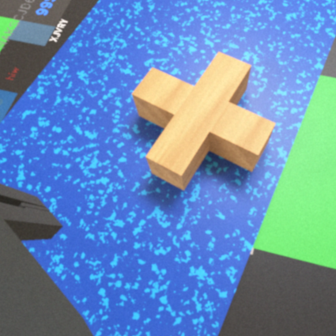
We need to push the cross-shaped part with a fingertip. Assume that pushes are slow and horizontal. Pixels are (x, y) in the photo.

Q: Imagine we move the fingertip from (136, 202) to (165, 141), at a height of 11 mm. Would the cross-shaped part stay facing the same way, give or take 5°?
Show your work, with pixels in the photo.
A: In the photo, it goes mostly up.
The center of mass is at (201, 119).
The push's line passes left of the center of mass.
Pushing up, left of the center of mass, turns it clockwise.
Answer: No
